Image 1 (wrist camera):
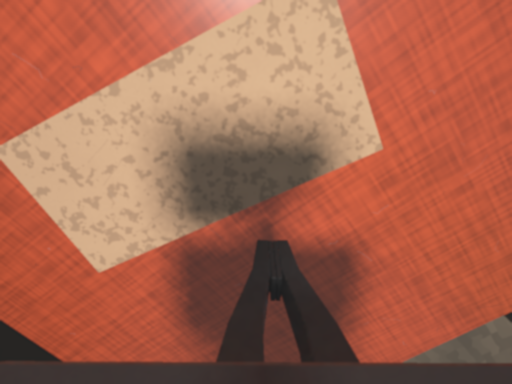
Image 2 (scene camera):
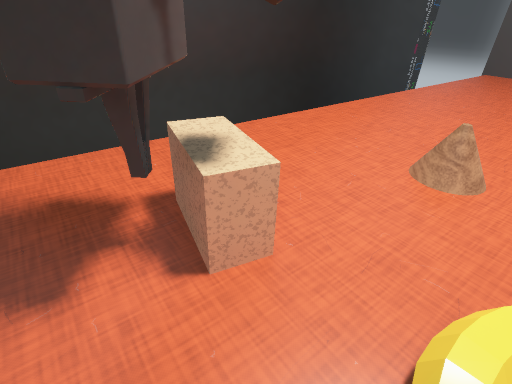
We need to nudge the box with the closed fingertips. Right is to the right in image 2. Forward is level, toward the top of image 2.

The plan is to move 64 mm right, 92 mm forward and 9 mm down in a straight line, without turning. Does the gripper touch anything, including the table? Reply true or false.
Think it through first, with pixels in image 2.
Path of the gripper's tip: (142, 173) to (241, 140)
Height above the table: 61 mm to 52 mm
After 24 mm, a finger hits the box at (177, 137).
Answer: true
